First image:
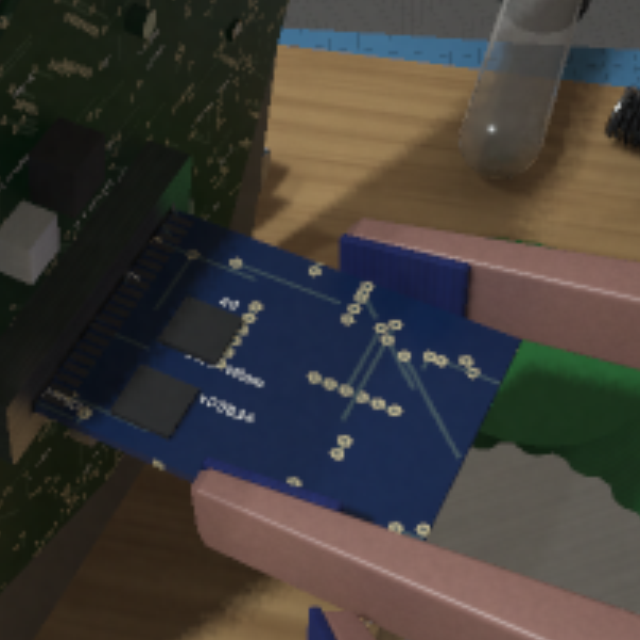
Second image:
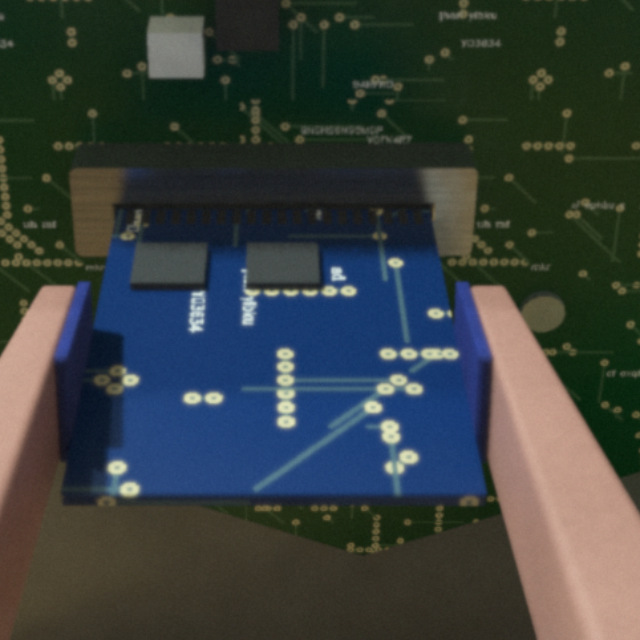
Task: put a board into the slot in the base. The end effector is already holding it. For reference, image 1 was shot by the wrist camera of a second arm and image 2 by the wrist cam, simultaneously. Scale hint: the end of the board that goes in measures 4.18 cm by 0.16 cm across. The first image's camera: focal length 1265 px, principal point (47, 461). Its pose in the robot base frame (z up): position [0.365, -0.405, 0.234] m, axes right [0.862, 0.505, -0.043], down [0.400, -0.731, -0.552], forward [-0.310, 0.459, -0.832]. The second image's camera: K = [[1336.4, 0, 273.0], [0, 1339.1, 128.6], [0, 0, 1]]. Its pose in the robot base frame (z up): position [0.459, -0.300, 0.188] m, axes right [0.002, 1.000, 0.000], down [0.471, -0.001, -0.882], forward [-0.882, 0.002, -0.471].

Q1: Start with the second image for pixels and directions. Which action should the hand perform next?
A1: It's lined up and straight, so slide it straight in.
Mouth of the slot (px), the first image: (106, 304)
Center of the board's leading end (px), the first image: (107, 304)
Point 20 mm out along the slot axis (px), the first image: (231, 356)
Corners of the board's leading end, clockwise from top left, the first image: (173, 209), (172, 216), (34, 410), (34, 403)
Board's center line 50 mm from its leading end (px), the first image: (438, 441)
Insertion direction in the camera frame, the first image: [-0.86, -0.40, 0.31]
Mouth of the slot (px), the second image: (273, 212)
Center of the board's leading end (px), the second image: (273, 213)
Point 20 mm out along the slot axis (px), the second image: (273, 300)
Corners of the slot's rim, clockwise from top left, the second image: (113, 204), (433, 204), (432, 221), (114, 221)
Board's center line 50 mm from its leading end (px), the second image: (273, 472)
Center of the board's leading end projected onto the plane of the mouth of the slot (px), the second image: (273, 213)
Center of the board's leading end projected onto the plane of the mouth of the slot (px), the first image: (106, 304)
